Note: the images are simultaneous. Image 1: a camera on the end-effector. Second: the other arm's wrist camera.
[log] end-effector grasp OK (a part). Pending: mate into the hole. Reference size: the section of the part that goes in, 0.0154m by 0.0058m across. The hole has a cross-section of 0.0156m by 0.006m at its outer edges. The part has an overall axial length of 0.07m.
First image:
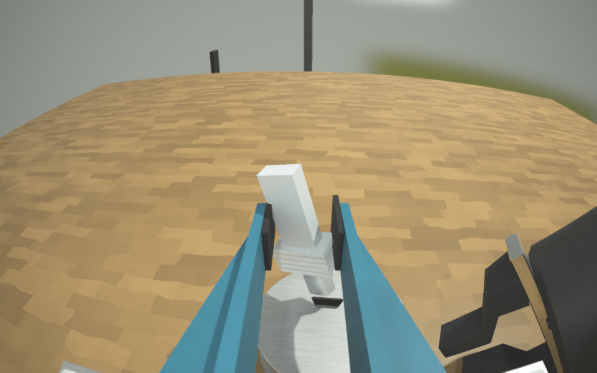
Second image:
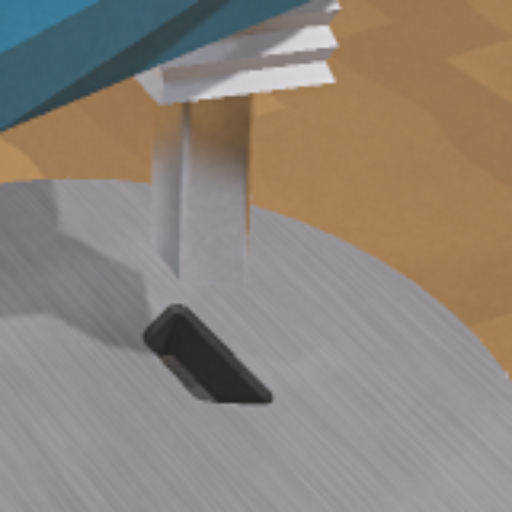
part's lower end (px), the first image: (320, 290)
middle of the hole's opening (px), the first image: (327, 302)
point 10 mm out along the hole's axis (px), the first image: (328, 290)
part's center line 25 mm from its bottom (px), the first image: (307, 255)
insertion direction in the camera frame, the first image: [0.00, 0.86, 0.51]
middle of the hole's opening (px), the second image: (199, 358)
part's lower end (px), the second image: (193, 260)
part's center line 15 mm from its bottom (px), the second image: (196, 108)
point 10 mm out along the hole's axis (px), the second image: (217, 277)
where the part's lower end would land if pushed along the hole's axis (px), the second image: (177, 335)
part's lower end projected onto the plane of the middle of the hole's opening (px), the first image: (319, 302)
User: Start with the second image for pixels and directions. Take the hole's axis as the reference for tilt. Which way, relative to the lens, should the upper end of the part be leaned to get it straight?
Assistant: Toward the lens
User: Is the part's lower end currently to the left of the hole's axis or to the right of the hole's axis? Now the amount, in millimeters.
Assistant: 2.6 mm left
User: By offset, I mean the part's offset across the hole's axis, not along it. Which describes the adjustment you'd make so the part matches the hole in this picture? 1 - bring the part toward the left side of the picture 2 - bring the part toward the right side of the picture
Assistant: 2
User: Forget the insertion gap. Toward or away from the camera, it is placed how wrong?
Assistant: Too far away from the camera
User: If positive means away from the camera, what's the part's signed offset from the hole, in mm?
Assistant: +3.0 mm
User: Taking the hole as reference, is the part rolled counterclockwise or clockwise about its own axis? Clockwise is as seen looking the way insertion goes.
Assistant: clockwise
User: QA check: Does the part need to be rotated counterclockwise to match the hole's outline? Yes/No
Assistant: Yes
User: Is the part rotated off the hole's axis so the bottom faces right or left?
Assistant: right
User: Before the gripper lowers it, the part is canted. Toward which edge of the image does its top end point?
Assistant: Left
